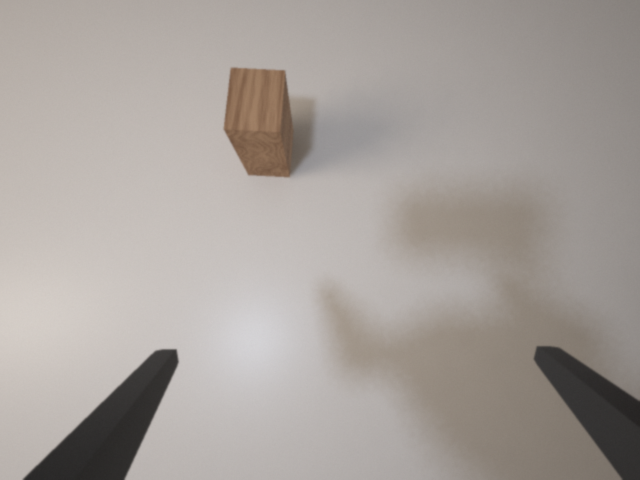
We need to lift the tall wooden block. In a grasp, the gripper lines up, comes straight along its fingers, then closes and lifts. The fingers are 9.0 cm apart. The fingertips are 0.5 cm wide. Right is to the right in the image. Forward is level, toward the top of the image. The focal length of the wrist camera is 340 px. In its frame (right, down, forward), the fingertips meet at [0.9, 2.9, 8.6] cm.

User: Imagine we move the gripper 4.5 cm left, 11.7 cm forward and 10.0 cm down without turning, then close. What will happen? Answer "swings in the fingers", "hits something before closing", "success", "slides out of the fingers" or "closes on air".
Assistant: success

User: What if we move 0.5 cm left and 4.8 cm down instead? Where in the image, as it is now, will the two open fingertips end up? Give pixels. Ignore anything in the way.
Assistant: [215, 336] and [445, 335]

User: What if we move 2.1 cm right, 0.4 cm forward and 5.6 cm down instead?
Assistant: [282, 323] and [497, 322]
